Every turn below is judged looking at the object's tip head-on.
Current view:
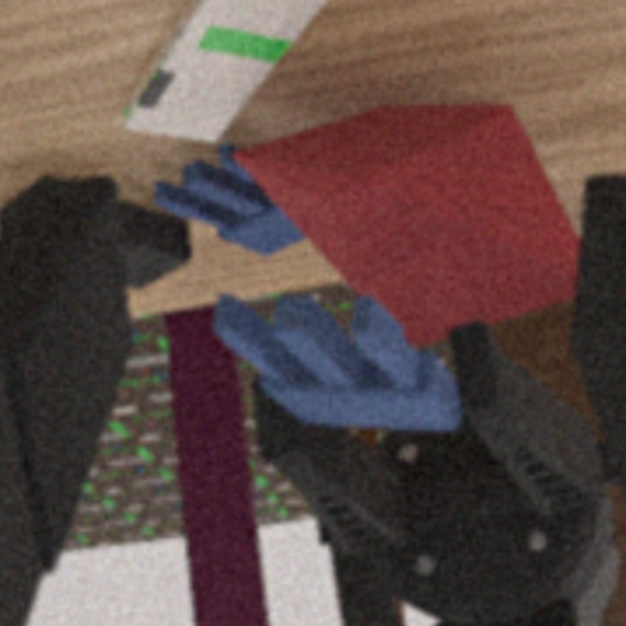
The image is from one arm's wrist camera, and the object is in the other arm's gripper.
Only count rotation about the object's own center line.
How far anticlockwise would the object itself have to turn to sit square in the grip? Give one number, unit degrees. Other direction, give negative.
16
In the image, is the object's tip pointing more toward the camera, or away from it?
Toward
